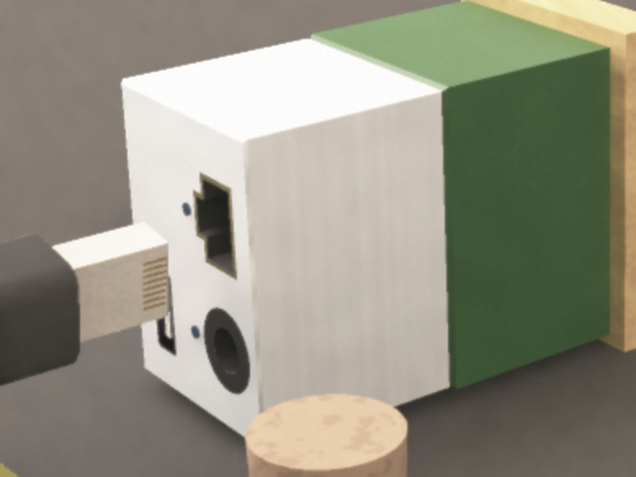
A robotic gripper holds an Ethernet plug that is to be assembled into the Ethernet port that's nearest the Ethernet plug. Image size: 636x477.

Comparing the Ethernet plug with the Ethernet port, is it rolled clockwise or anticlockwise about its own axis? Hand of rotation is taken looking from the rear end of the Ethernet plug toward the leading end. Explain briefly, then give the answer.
Across its leading end, its midline runs from (157, 305) to (157, 231)
Matched to the Ethernet port, that would run from (160, 307) to (154, 229)
So it's rolled about 9° clockwise
Answer: Clockwise

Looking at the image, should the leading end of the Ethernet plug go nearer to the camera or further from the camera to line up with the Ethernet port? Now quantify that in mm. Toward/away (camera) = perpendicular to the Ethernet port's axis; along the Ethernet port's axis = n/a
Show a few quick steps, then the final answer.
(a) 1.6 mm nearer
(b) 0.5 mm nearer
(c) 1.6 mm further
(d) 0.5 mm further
Leading end at (157, 268), Ethernet port at (218, 225)
Gap along the axis ≈ 9.9 mm
Pushed straight in, it lands at (220, 251)
Its miss has a component of 5.1 px further from the camera
Scale that way ≈ 3.25 px/mm
Offset = 5.1 / 3.25 = 1.6 mm
Answer: a

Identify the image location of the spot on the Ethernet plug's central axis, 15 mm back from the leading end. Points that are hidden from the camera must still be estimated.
(57, 297)

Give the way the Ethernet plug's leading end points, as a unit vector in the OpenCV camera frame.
[0.79, -0.21, 0.58]

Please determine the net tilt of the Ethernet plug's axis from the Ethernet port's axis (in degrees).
0
